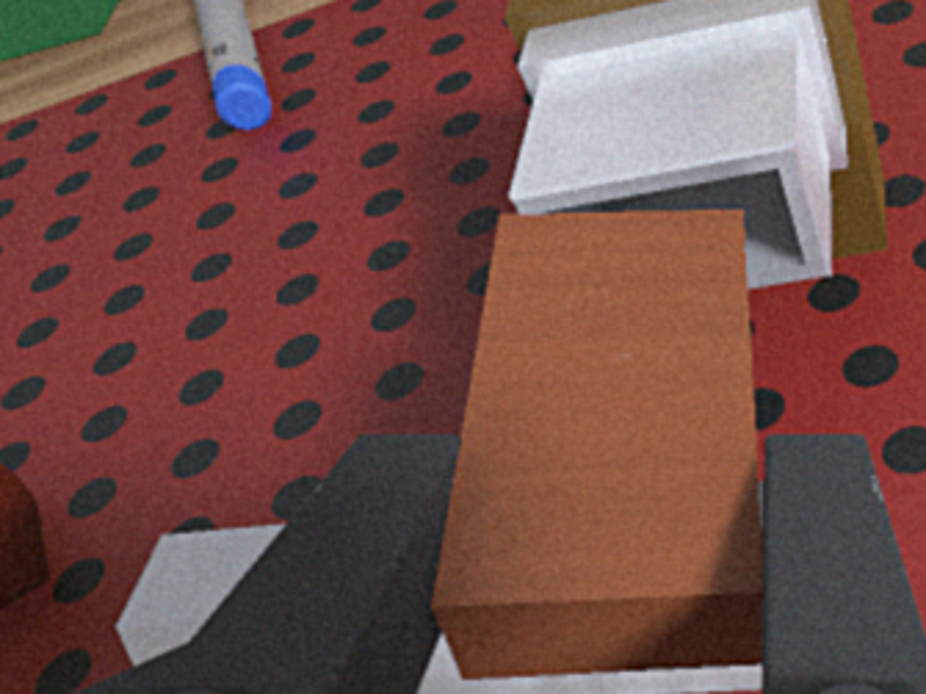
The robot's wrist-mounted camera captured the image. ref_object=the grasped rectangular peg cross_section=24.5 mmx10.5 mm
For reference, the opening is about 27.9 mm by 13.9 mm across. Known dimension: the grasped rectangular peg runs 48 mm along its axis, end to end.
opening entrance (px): (675, 239)
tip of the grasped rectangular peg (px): (627, 254)
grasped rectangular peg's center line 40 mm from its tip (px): (611, 558)
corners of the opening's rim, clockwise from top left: (539, 212), (778, 168), (806, 264), (584, 302)
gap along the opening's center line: 10.8 mm
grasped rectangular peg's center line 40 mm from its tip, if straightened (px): (579, 570)
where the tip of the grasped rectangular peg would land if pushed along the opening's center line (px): (637, 189)
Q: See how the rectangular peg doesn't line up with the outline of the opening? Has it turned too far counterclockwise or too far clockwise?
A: clockwise
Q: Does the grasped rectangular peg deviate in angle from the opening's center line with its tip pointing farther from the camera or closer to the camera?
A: farther
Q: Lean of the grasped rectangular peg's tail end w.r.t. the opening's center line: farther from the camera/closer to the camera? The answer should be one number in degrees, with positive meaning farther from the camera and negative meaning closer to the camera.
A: -2.9
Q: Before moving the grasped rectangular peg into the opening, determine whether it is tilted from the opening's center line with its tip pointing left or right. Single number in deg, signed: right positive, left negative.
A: -3.6
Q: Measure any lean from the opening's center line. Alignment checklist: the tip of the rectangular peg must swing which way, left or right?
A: right
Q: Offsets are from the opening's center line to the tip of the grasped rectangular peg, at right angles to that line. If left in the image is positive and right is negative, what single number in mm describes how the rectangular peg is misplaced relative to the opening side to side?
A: +5.0 mm
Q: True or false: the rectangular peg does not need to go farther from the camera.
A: False
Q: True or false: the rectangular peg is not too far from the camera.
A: True
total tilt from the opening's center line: 4.6 degrees
